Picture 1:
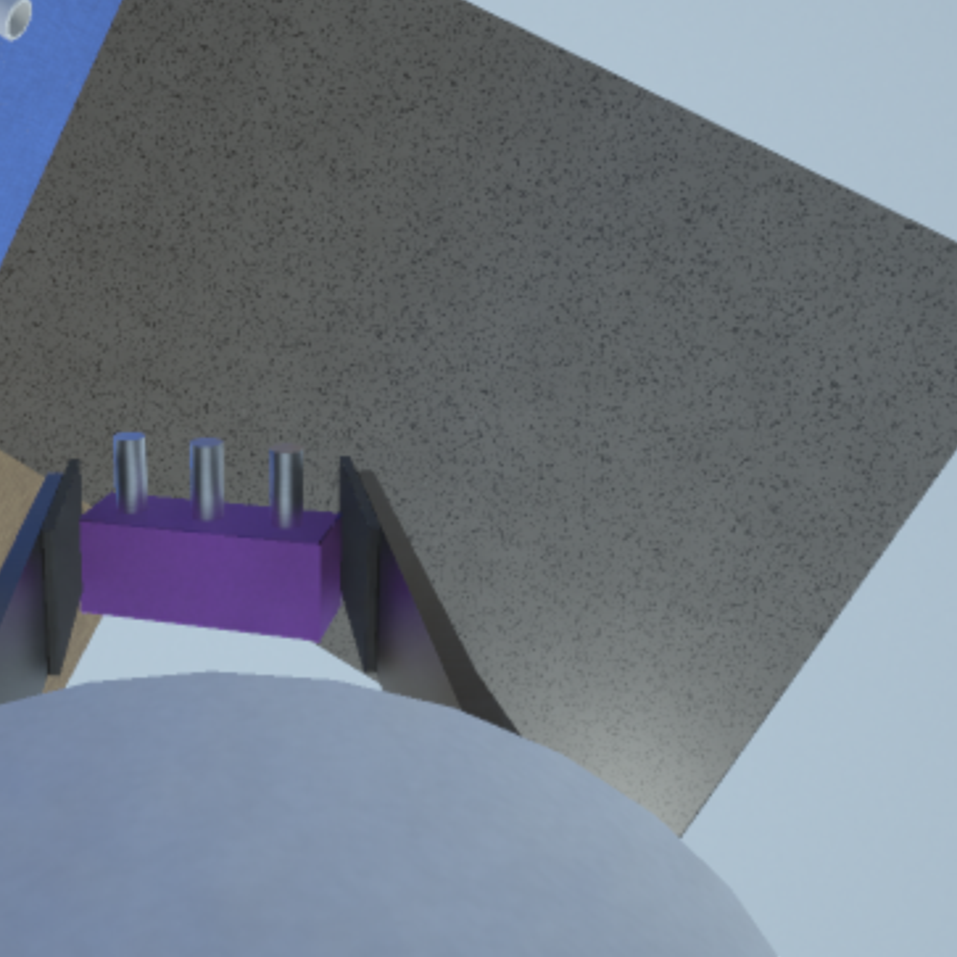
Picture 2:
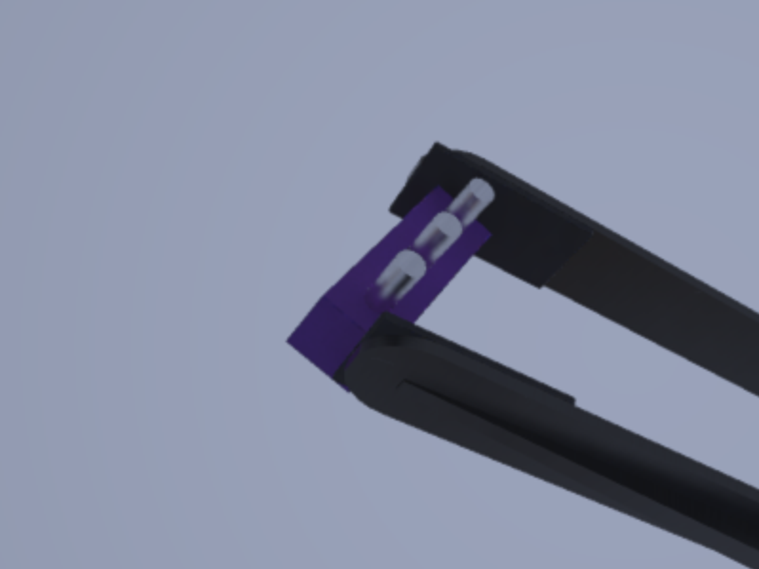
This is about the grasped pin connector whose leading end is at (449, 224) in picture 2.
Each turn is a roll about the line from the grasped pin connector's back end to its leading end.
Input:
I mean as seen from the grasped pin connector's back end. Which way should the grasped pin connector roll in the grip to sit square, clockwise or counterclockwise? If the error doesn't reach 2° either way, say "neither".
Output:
clockwise

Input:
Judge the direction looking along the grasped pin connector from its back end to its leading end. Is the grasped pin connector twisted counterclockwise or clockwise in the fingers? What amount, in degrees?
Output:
counterclockwise, 19°
